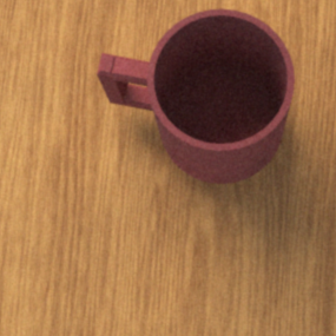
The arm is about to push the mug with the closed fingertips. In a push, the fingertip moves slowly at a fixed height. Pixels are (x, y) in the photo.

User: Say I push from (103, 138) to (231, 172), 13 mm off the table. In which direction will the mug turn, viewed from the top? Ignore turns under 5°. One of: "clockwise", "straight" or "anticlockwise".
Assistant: anticlockwise
